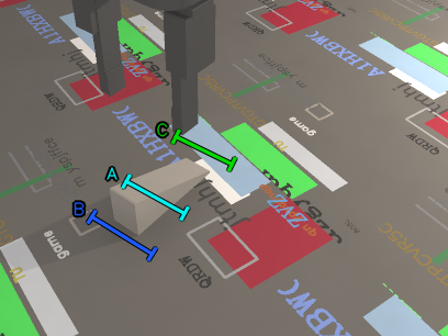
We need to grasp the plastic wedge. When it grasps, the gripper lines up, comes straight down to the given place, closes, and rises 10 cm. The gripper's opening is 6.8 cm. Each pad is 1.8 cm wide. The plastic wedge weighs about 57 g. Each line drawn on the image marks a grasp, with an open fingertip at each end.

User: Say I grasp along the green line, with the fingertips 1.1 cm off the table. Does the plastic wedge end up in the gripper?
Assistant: No
